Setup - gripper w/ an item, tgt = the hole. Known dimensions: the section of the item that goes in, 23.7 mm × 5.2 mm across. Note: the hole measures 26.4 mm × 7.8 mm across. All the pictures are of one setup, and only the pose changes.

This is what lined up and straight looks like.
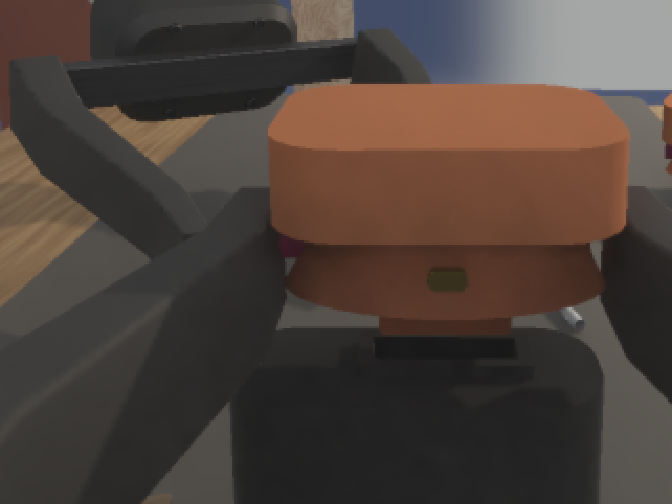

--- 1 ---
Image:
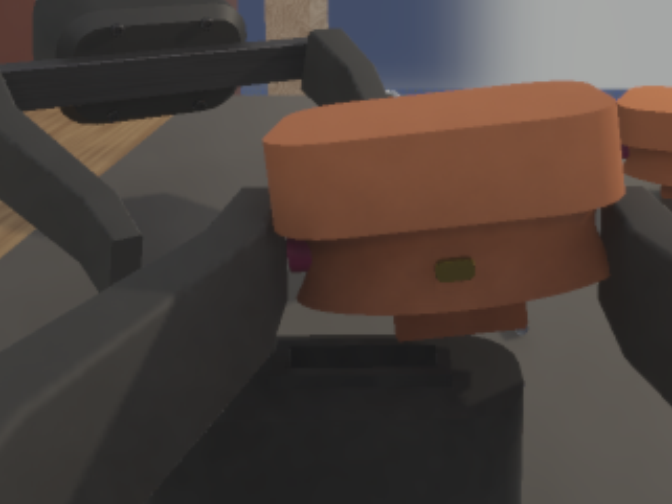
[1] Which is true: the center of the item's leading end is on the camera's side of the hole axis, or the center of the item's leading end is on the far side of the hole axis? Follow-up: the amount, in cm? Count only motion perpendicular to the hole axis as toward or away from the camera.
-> 0.40 cm to the far side
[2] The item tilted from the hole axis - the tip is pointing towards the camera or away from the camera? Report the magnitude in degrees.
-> 6° towards
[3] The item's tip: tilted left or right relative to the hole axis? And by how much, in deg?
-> 6° right

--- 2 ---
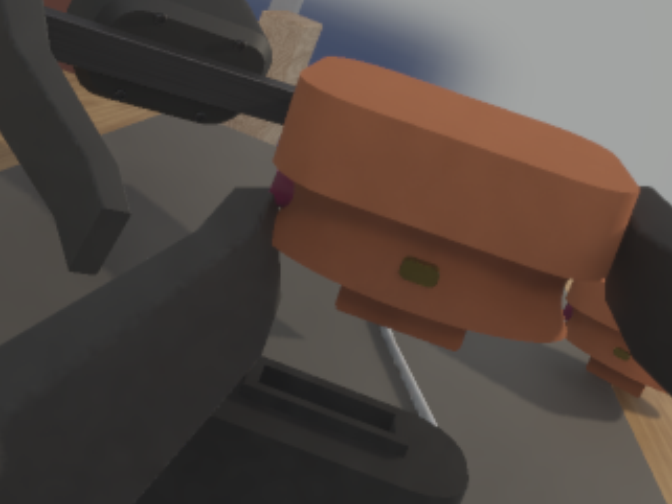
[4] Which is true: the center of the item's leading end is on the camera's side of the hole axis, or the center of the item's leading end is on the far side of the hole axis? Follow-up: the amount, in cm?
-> 0.07 cm to the far side
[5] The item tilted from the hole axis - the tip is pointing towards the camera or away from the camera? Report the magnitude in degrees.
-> 4° away
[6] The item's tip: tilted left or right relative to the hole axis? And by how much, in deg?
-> 3° right

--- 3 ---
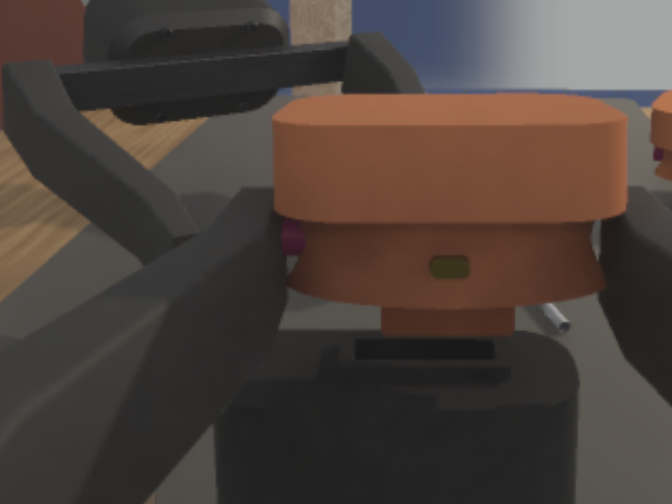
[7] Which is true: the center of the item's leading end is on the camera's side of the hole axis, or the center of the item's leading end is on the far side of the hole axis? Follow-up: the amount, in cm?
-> 0.43 cm to the camera's side
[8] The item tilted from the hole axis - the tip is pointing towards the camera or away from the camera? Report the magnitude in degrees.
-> 7° towards
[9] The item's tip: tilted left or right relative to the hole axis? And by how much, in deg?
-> 0°

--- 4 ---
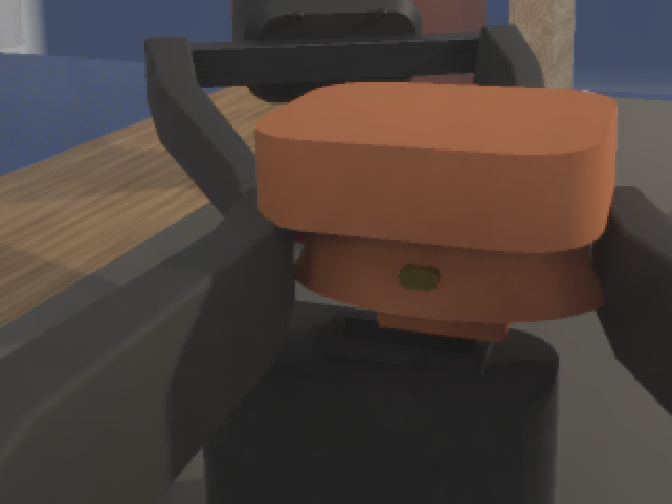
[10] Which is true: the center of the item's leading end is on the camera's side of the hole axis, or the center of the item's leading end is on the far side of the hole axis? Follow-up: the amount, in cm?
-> 0.14 cm to the camera's side
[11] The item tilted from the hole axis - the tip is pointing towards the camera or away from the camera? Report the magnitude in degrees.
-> 1° towards
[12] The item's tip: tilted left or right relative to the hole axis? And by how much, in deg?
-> 1° right

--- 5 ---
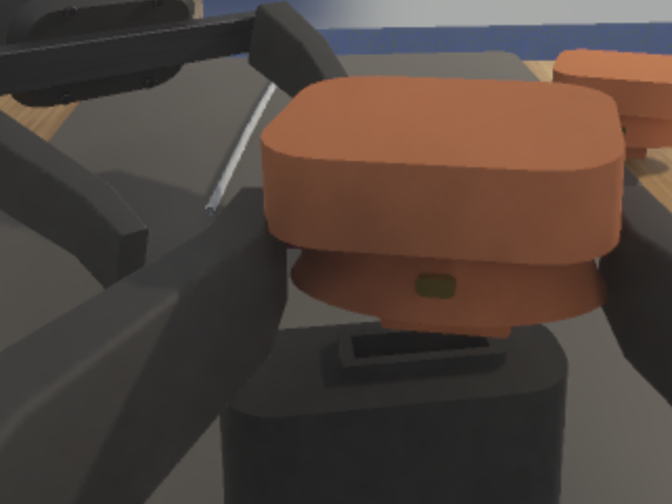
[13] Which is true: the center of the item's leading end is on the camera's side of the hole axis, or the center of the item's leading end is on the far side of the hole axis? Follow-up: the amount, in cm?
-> 0.84 cm to the camera's side
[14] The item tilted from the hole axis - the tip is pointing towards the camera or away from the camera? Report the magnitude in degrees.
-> 0°
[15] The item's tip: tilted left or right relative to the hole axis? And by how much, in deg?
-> 1° right

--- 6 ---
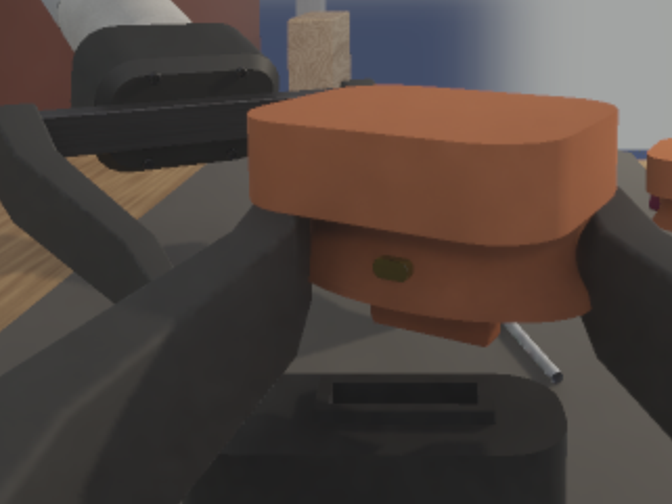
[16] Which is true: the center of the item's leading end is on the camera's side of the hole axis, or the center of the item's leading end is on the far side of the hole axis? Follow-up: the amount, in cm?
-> 0.44 cm to the far side
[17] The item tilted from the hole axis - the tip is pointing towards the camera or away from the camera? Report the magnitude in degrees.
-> 0°
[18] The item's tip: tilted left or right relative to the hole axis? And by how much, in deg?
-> 0°

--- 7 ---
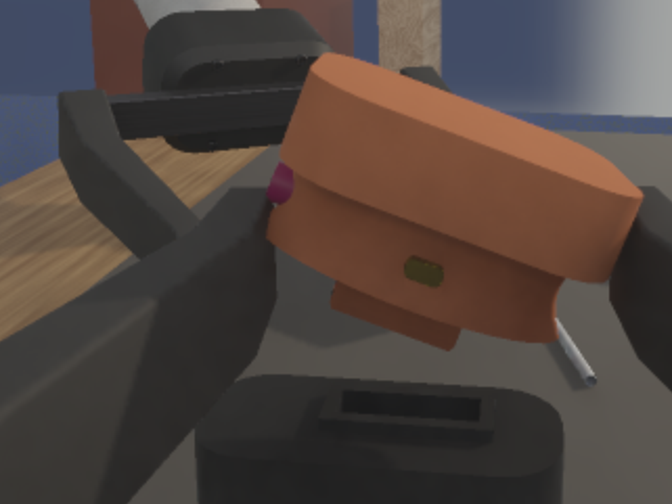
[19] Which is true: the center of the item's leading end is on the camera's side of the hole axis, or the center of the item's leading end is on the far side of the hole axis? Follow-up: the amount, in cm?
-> 0.00 cm
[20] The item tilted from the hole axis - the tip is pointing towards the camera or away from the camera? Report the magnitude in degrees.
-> 3° towards
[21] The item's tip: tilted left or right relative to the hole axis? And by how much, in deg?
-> 21° left
